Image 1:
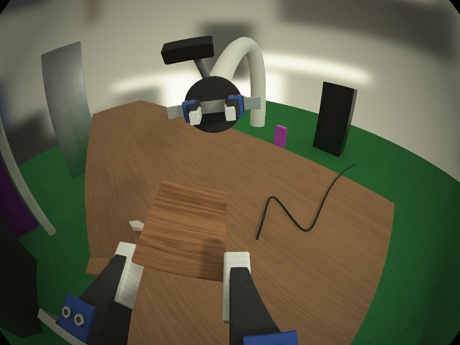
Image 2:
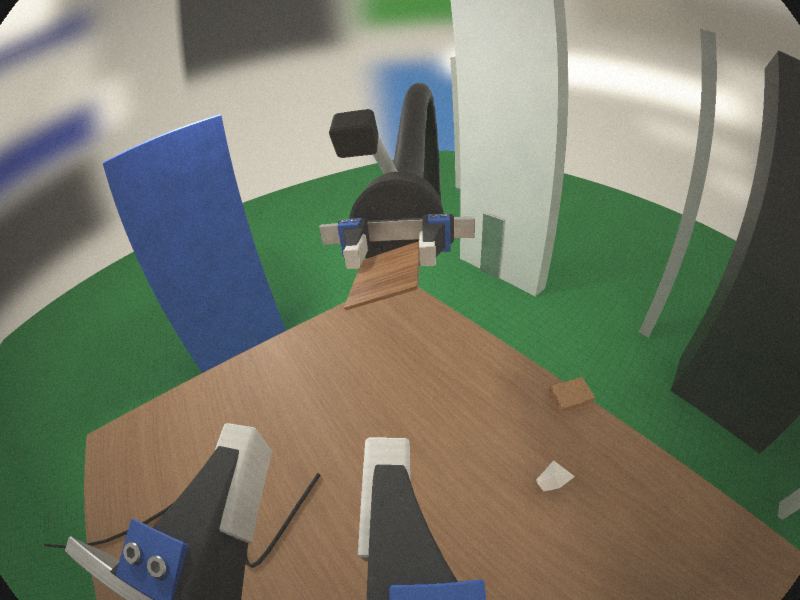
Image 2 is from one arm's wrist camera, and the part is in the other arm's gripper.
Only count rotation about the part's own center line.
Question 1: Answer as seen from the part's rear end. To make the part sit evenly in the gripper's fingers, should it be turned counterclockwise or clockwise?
counterclockwise

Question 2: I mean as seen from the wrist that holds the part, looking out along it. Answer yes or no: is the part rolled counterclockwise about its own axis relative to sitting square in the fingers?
no

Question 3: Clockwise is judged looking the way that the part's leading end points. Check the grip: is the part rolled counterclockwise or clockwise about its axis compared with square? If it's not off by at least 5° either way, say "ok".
clockwise

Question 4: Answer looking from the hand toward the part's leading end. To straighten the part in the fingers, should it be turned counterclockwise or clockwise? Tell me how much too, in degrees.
17° counterclockwise
